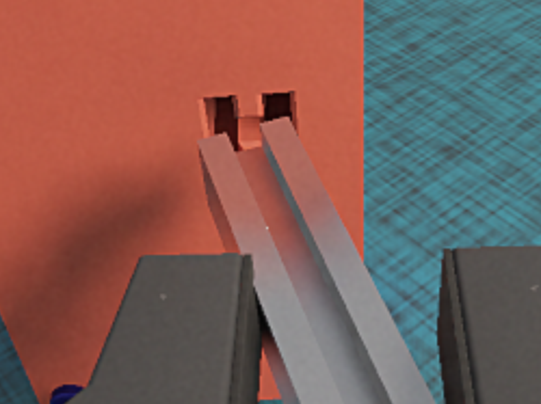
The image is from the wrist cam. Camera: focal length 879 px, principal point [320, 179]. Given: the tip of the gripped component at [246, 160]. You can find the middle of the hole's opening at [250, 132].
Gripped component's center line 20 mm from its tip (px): [306, 296]
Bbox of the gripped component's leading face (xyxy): [197, 115, 291, 203]
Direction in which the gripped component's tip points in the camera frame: [-0.34, -0.67, 0.66]
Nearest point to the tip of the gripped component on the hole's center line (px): [252, 188]
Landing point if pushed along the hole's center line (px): [245, 104]
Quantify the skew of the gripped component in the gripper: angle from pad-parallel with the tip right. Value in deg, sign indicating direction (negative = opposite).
-20
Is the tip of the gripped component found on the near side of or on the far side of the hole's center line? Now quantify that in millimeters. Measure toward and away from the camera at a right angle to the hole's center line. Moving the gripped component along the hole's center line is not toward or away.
4 mm to the near side
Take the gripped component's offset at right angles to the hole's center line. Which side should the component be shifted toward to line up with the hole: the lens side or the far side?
the far side
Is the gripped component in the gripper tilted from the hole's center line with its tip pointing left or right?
Left
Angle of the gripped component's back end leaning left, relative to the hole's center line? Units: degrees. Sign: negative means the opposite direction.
-16
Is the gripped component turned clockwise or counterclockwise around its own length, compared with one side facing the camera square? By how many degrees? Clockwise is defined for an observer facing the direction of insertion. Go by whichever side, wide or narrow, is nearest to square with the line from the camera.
12° clockwise
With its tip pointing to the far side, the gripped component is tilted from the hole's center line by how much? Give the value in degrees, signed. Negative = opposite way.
-3
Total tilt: 16°
